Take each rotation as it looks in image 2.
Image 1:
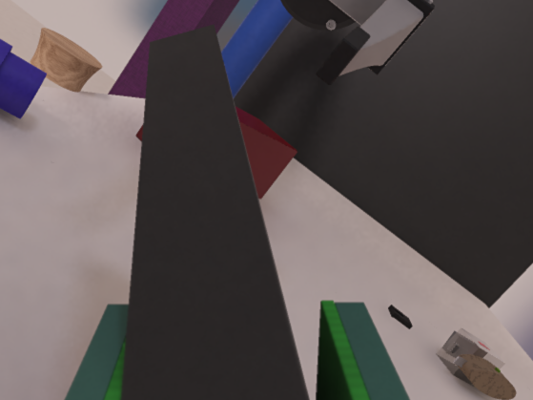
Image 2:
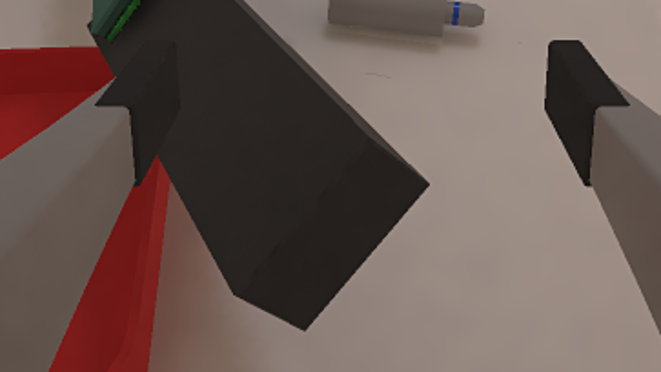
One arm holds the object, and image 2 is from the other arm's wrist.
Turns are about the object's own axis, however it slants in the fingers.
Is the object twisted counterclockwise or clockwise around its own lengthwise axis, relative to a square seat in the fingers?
Clockwise
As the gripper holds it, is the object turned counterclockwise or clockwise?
Clockwise
